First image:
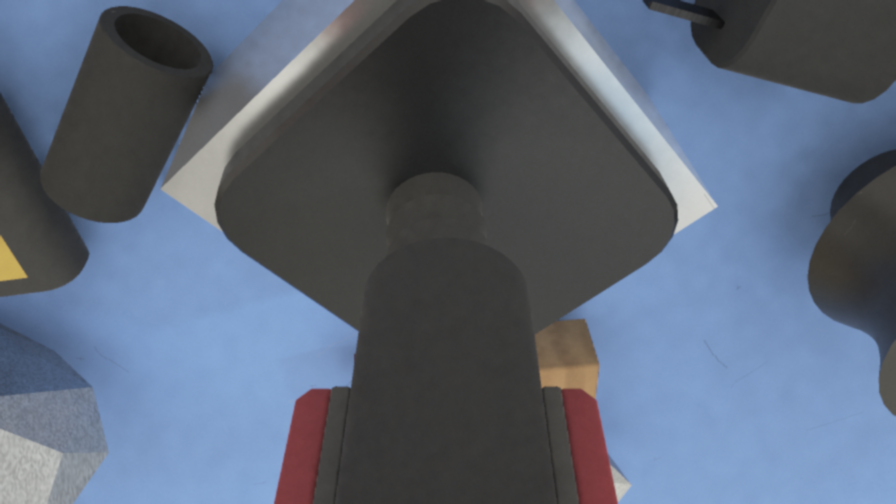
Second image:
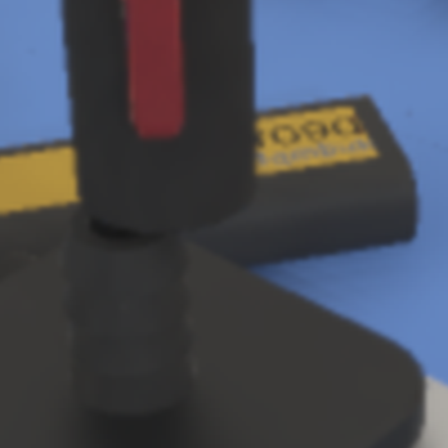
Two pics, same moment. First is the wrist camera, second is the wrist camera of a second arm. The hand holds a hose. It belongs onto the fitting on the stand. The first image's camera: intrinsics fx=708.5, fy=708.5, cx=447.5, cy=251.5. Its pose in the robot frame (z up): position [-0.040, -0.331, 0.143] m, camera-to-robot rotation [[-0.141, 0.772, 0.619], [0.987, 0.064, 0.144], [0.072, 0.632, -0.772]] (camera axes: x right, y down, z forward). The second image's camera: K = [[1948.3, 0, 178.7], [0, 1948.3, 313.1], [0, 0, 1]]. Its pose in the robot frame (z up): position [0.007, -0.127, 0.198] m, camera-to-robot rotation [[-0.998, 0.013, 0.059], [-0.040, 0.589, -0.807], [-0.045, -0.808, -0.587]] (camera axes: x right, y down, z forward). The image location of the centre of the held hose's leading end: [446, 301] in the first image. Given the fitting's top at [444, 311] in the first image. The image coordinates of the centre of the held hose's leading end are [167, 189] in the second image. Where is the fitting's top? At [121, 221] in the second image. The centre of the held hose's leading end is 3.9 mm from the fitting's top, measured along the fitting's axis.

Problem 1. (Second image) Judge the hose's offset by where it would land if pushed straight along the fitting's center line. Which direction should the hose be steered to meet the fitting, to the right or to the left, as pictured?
It should be steered to the left.
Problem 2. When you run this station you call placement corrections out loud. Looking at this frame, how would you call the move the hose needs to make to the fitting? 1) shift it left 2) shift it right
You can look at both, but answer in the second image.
1
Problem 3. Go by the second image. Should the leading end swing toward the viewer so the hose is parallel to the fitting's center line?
no
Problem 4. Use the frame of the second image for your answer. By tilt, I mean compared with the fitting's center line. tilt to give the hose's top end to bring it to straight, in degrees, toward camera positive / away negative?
+4°
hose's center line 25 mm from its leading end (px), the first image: [446, 471]
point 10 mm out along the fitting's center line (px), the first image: [449, 367]
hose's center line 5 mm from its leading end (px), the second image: [165, 151]
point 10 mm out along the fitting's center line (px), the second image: [116, 148]
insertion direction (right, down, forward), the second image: [0.05, 0.81, 0.59]
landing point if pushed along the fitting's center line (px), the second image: [169, 217]
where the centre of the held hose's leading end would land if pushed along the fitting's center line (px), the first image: [444, 281]
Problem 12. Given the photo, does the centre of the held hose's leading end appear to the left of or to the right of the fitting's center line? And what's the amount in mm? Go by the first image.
right, 0.5 mm
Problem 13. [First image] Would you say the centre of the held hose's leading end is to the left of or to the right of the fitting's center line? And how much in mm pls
right, 0.5 mm
